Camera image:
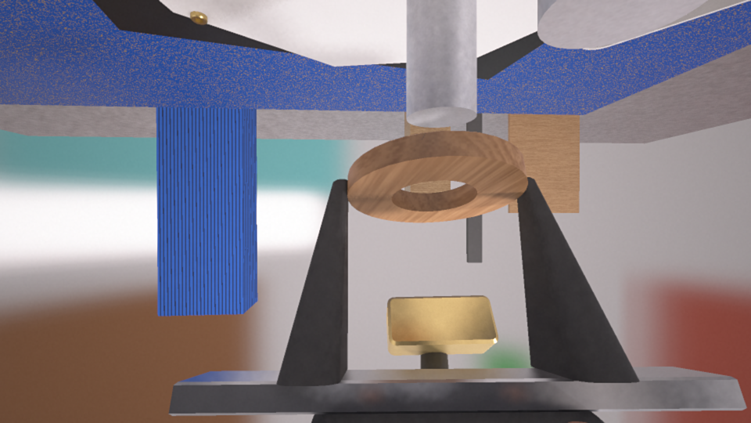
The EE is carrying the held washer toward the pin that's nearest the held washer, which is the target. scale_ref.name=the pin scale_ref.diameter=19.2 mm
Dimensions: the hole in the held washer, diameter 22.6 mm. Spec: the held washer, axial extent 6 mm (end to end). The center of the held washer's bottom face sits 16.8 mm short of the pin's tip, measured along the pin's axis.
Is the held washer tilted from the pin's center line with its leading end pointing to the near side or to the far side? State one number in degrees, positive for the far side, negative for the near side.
18
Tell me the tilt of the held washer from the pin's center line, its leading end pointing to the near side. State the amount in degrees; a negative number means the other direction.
-18
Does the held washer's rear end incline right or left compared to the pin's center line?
Right
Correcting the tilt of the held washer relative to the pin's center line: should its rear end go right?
No
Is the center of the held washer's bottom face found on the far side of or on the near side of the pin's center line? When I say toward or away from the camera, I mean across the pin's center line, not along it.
Near side
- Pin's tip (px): (440,118)
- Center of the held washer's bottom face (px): (432,177)
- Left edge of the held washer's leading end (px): (350,184)
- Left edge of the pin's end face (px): (406,120)
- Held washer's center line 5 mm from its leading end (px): (433,194)
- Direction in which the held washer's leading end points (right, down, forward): [-0.01, -0.95, 0.31]
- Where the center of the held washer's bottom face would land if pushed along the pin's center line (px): (432,116)
